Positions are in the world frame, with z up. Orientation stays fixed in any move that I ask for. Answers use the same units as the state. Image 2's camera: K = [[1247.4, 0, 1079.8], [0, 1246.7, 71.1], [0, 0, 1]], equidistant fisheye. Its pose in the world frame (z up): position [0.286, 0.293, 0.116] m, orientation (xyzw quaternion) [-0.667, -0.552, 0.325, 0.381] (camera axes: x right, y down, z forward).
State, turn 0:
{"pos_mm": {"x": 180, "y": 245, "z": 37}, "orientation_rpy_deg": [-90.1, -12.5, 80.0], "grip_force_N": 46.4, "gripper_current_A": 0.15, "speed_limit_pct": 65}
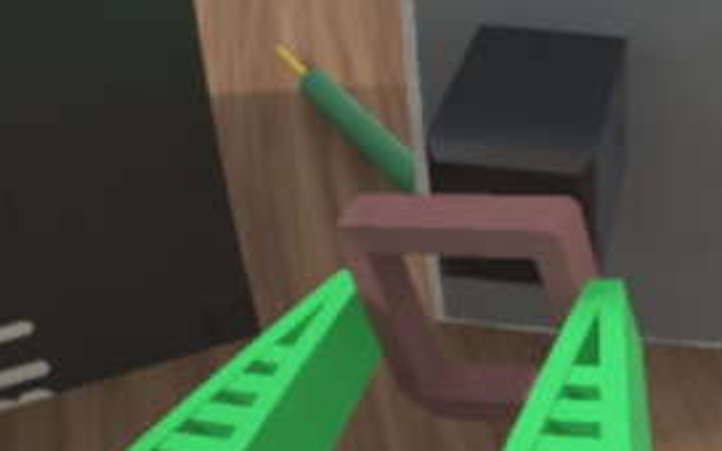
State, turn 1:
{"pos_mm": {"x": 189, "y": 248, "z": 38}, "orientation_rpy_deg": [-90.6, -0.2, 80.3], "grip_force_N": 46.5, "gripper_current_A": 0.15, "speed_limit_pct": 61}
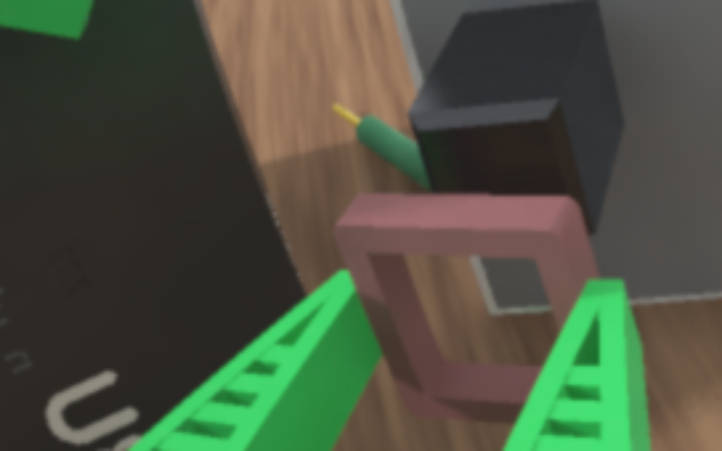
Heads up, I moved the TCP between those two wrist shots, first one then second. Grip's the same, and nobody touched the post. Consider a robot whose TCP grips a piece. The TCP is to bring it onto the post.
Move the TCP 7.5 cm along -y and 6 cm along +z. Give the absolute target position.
{"x": 189, "y": 173, "z": 98}
